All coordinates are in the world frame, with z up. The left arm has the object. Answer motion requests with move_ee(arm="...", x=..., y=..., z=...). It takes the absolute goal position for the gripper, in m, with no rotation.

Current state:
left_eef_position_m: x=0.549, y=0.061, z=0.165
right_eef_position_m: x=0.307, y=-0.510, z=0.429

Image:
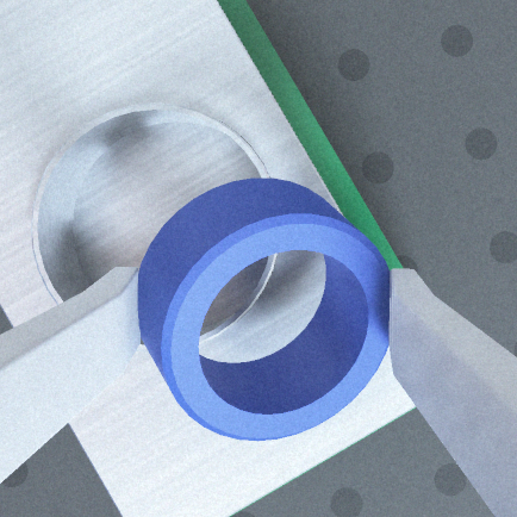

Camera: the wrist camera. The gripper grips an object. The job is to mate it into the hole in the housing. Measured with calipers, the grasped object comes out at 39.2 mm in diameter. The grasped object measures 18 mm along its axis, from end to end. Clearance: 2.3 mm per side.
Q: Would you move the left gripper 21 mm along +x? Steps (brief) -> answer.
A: Now at x=0.549, y=0.061, z=0.165
Move by x=0.021, y=0.000, z=0.000
x: 0.549 + 0.021 = 0.570
y: 0.061 + 0.000 = 0.061
z: 0.165 + 0.000 = 0.165
Answer: move_ee(arm="left", x=0.570, y=0.061, z=0.165)
